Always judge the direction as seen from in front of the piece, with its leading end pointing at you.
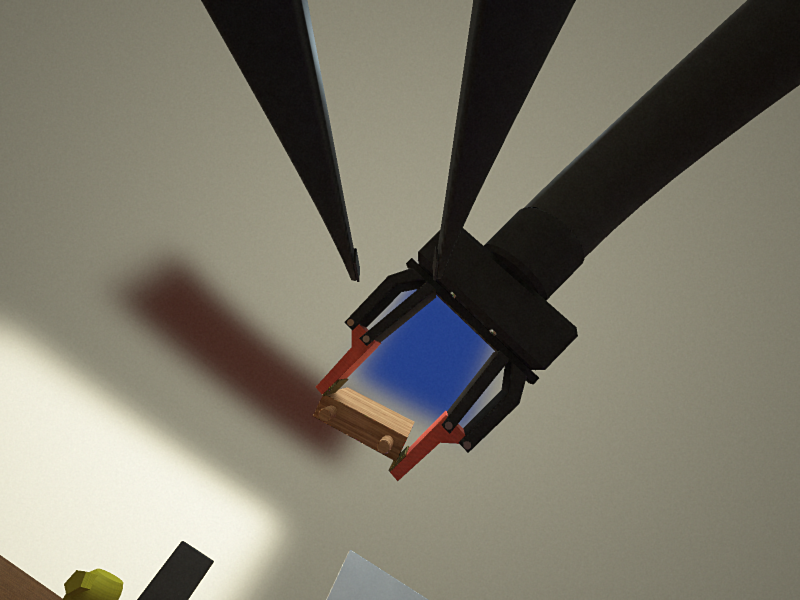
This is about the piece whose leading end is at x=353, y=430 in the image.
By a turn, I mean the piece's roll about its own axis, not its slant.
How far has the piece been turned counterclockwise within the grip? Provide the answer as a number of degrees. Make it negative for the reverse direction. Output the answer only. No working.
20
